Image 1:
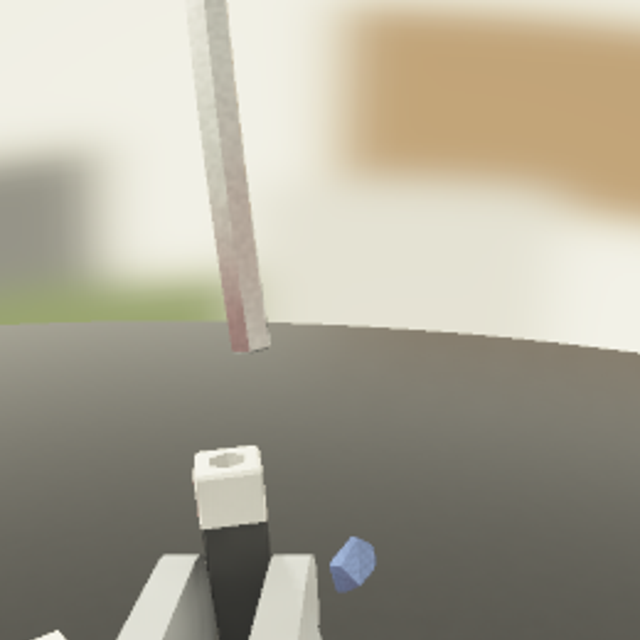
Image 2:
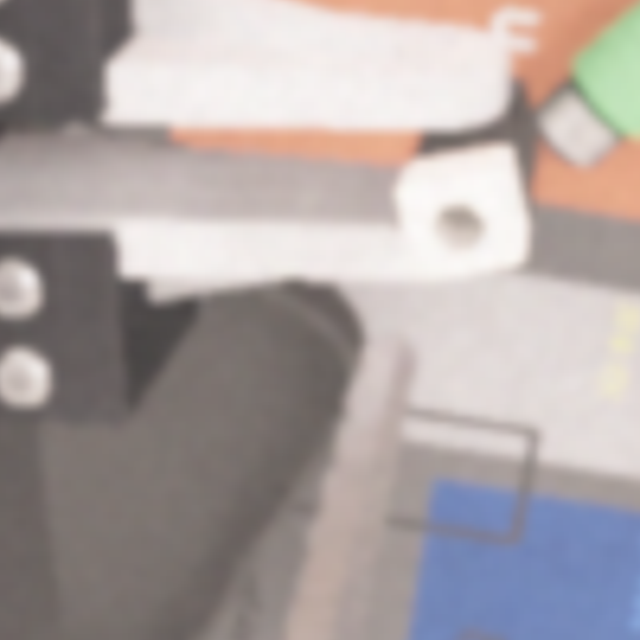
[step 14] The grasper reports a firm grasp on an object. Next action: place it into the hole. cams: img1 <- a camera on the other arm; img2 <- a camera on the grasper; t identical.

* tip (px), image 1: [251, 349]
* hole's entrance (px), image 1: [226, 460]
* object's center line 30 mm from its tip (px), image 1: [210, 39]
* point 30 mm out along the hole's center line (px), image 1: [200, 170]
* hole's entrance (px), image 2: [459, 227]
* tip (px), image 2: [389, 357]
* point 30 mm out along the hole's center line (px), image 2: [410, 419]
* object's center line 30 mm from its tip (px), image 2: [339, 558]
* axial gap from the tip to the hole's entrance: 12.6 mm
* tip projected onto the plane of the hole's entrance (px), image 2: [411, 283]
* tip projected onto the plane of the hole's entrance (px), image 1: [263, 471]
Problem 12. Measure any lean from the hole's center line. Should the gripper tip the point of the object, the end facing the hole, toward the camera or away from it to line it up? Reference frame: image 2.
Toward the camera
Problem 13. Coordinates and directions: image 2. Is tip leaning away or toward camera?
away
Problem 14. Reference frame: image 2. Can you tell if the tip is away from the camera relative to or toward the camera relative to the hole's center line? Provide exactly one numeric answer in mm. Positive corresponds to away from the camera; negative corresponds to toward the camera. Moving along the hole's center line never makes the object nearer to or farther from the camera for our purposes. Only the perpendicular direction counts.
5.1
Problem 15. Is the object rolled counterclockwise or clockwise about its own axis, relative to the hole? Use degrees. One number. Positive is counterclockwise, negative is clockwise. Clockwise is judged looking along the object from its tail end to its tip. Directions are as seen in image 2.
-6
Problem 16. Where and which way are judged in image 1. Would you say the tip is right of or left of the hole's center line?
right
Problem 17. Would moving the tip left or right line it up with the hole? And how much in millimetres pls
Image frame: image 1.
left, 3.6 mm
